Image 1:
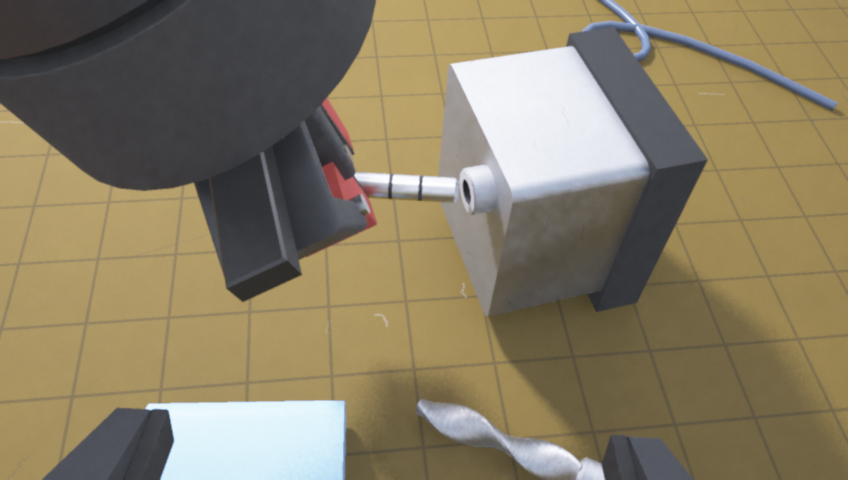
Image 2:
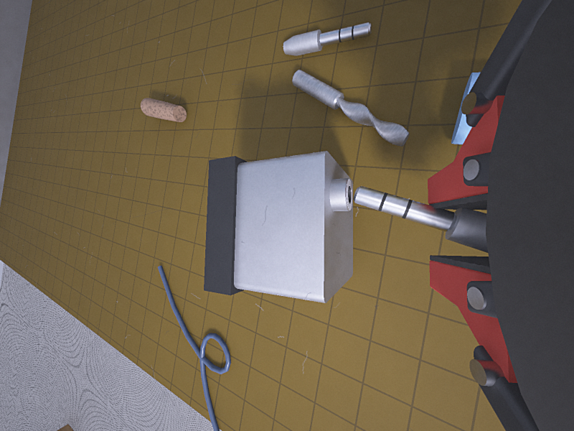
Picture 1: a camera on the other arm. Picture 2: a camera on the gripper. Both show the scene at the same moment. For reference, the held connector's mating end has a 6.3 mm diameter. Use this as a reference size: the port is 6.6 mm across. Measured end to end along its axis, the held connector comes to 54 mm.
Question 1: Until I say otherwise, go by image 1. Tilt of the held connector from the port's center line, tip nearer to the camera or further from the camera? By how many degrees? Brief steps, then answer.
If it were straight, the held connector would be seen about 75° from end-on
It's seen about 89° from end-on
Its back end leans 89 - 75 = 14° further from the camera, so its tip points nearer to the camera
So: Nearer, 14°
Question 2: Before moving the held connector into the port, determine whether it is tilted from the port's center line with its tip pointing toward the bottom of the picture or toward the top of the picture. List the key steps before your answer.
Tip at (458, 190)
20 mm back along its center line: (379, 186)
If it were straight, that would be at (381, 204)
The difference has a component of 19.3 px toward the top of the picture
At about 4.02 px/mm, that's 19.3 / 4.02 = 4.8 mm
Its back end leans asin(4.8 / 20) = 14° that way, so its tip points toward the bottom of the picture
So: Down
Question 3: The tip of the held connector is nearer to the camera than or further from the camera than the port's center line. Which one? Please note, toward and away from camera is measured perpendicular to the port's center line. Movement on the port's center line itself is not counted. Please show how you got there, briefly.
Image 1: tip at (458, 190), port at (466, 192)
Image 2: tip at (355, 193), port at (349, 194)
Let g be the gap along the axis, d the offset away from image 1's camera, and s the offset downward in image 1
s ≈ -0.7 mm
In image 1 it looks 2.0 mm out along the axis: 0.96 g + 0.27 d = 2.0
In image 2 it looks -0.2 mm across the axis (down is positive): 0.75 d - 0.66 s = -0.2
Solving: g = 2.3 mm, d = -0.9 mm
So: Nearer
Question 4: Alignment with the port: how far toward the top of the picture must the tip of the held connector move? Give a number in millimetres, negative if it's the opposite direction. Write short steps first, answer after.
Tip at (458, 190), port at (466, 192)
Gap along the axis ≈ 2.3 mm
Pushed straight in, it lands at (467, 189)
Its miss has a component of 2.9 px toward the top of the picture
Scale that way ≈ 3.96 px/mm
Offset = 2.9 / 3.96 = 0.7 mm
So: -0.7
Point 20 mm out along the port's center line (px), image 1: (390, 206)
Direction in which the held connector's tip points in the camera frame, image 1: [1.00, 0.06, -0.03]
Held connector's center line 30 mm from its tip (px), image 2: (453, 223)
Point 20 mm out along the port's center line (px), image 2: (412, 191)
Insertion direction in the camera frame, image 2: [-0.90, 0.01, 0.44]
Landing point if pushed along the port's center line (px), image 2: (349, 194)
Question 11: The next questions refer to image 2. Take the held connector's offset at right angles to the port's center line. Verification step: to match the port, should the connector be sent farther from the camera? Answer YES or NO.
YES
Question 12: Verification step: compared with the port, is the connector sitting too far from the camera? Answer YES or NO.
NO
